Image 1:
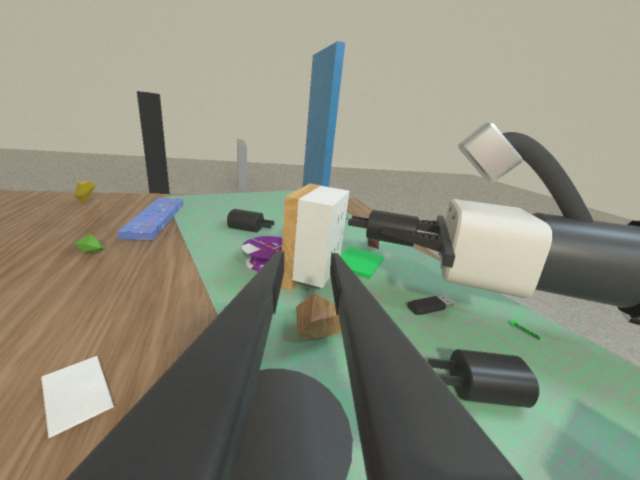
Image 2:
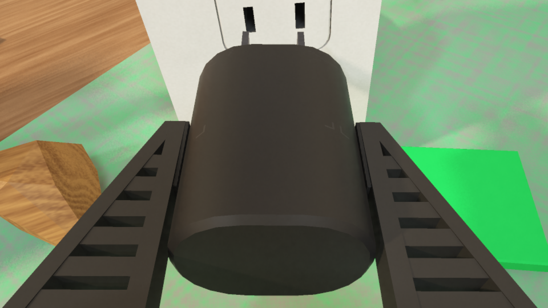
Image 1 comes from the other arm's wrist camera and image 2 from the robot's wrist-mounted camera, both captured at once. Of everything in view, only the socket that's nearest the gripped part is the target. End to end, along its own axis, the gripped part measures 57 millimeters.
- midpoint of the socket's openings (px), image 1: (340, 217)
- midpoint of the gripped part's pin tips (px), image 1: (349, 220)
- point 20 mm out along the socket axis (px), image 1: (362, 221)
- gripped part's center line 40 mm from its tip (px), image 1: (395, 228)
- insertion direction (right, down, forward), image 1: [-0.95, -0.21, 0.25]
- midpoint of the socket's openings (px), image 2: (274, 17)
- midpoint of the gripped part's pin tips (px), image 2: (273, 42)
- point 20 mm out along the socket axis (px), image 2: (277, 68)
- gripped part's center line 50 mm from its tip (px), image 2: (272, 222)
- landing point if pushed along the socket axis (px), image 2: (272, 20)
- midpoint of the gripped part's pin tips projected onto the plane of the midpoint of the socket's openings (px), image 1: (339, 218)
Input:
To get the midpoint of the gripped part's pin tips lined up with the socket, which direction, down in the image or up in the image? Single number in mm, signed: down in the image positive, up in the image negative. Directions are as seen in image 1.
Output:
-0.8
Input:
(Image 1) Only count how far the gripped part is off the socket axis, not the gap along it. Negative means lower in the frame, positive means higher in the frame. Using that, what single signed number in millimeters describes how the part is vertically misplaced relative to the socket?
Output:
-0.8 mm
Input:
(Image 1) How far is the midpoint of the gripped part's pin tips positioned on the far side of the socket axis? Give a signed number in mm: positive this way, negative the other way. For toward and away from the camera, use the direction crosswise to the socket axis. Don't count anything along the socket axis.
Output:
-0.4
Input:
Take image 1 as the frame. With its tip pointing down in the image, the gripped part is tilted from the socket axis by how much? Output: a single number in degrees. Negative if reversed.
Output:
1.3
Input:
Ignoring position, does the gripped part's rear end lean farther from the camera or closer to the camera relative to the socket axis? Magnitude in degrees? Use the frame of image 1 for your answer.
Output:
closer, 1.9°
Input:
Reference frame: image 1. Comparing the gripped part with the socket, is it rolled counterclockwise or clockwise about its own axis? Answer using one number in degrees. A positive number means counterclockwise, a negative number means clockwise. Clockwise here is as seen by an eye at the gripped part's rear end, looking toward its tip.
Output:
-4.6
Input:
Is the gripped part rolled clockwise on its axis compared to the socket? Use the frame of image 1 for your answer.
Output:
yes
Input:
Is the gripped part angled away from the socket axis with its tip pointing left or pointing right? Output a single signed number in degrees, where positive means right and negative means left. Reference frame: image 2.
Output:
1.5
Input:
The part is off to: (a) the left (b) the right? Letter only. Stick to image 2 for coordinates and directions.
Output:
a
